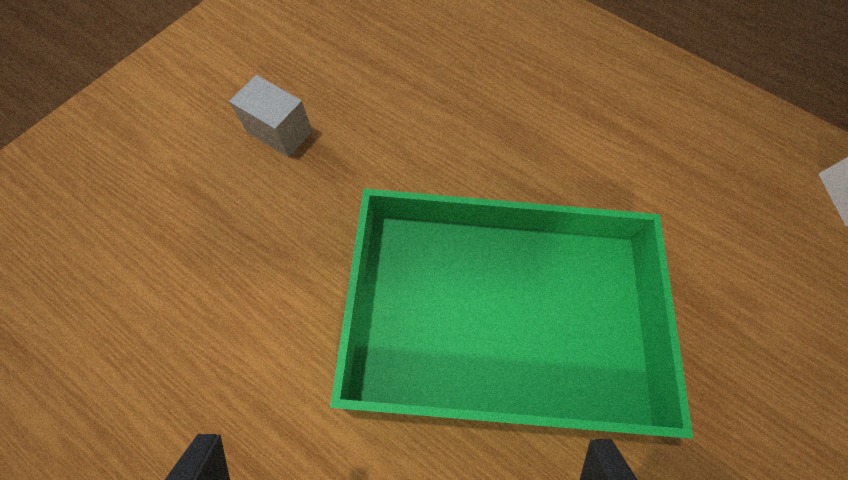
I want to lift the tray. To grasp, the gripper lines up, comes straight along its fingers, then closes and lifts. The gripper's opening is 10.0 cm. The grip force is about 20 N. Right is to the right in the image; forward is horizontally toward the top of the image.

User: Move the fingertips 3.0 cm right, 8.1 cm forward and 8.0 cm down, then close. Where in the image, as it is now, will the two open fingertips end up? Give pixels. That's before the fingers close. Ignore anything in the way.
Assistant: (373, 272) and (558, 276)

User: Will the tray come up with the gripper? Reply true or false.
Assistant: false

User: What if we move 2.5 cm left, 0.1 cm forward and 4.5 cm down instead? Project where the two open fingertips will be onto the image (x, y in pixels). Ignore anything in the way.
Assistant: (209, 444) and (472, 448)

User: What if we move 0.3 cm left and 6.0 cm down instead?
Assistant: (278, 444) and (519, 447)
